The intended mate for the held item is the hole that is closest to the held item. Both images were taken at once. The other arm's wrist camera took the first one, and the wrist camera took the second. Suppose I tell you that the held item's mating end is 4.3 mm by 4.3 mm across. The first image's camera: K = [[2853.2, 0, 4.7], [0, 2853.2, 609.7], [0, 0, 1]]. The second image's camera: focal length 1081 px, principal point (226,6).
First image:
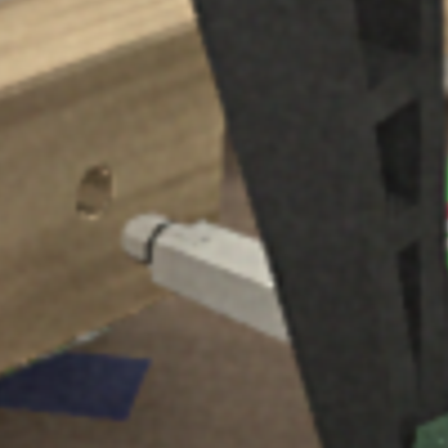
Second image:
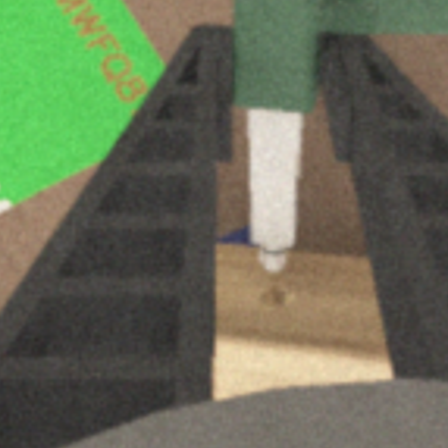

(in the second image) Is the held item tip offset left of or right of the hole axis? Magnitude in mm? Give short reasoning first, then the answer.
Tip at (273,264), hole at (277,296)
Gap along the axis ≈ 3.9 mm
Pushed straight in, it lands at (273,284)
Its miss has a component of 4.3 px left
Scale that way ≈ 5.88 px/mm
Offset = 4.3 / 5.88 = 0.7 mm
=> Left, 0.7 mm
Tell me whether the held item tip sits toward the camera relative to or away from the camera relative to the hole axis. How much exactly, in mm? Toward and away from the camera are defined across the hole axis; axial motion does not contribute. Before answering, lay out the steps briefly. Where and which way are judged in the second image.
The second image: tip at (273,264), hole at (277,296)
The first image: tip at (134,234), hole at (95,192)
Let g be the gap along the axis, d the offset away from the second image's camera, and s the offset to the right in the second image
s ≈ -0.7 mm
In the second image it looks 5.1 mm out along the axis: 0.82 g + 0.58 d = 5.1
In the first image it looks 2.2 mm across the axis (down is positive): 0.79 d + 0.62 s = 2.2
Solving: g = 3.9 mm, d = 3.3 mm
=> Away, 3.3 mm
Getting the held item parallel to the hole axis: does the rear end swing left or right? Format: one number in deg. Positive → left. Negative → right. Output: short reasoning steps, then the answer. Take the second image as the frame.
Tip at (273,264)
30 mm back along its center line: (276,105)
If it were straight, that would be at (276,105)
The difference has a component of 0.0 px right
At about 6.22 px/mm, that's 0.0 / 6.22 = 0.0 mm
Its rear end leans asin(0.0 / 30) = 0° that way
=> 0
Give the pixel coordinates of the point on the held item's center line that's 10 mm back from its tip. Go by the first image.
(217,267)
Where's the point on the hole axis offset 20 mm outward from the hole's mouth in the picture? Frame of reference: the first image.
(262,257)
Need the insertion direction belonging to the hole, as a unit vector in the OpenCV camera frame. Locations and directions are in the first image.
[-0.71, -0.37, 0.60]
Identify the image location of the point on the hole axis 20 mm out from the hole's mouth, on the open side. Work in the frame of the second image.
(279,191)
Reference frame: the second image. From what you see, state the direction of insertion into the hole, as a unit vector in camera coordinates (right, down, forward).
[0.00, 0.94, 0.34]
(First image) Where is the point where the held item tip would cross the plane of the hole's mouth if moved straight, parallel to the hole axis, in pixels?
(103,221)
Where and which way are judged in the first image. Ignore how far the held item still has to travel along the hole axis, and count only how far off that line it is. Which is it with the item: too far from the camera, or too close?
Too far from the camera, 2.7 mm.
